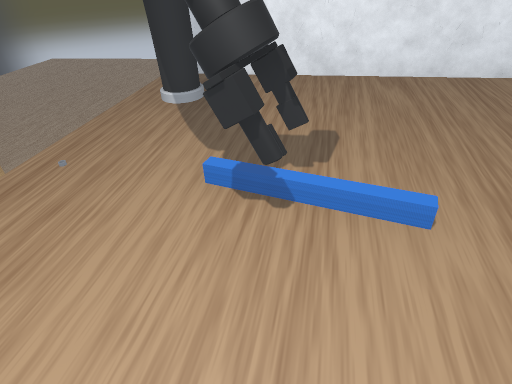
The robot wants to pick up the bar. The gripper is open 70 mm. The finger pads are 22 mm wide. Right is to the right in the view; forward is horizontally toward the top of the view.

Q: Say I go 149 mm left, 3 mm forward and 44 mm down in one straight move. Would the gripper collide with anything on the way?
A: No.
